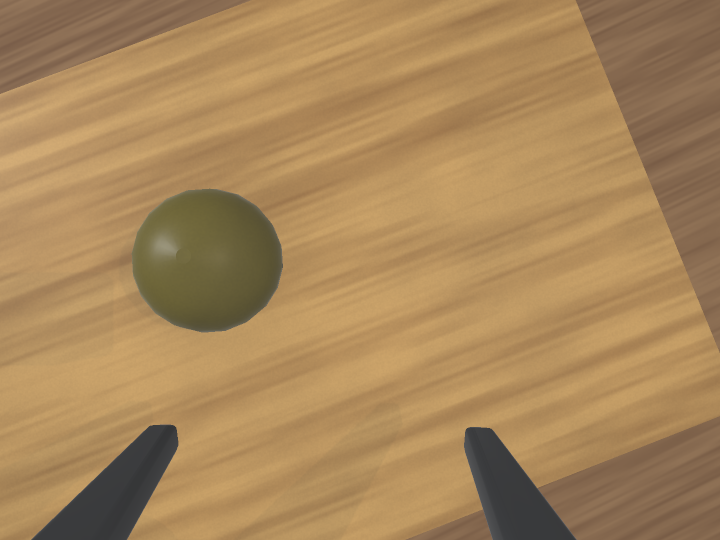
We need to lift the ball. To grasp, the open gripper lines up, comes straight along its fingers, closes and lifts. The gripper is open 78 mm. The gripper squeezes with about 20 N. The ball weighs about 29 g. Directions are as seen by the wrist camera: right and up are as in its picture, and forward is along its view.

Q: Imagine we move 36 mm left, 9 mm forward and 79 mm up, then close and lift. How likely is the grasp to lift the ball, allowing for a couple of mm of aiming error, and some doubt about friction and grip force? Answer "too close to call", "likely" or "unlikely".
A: unlikely

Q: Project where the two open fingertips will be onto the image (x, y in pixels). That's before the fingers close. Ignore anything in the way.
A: [64, 153] and [333, 155]

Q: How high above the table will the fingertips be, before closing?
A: 36 mm

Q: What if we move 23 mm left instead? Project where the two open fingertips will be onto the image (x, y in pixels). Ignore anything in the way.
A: [93, 436] and [380, 438]

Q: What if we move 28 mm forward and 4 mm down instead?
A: [211, 417] and [445, 418]

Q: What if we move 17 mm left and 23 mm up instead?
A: [116, 351] and [403, 353]
